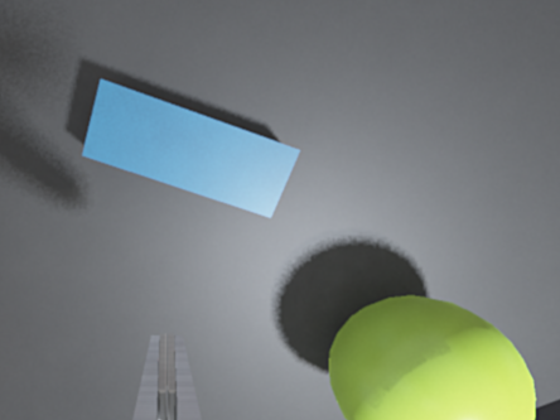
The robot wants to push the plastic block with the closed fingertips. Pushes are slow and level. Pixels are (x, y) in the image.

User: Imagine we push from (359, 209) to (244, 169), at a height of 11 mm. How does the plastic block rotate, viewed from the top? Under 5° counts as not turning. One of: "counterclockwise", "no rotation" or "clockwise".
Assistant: no rotation

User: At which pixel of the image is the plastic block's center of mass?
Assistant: (189, 151)

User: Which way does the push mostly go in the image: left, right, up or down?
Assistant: left
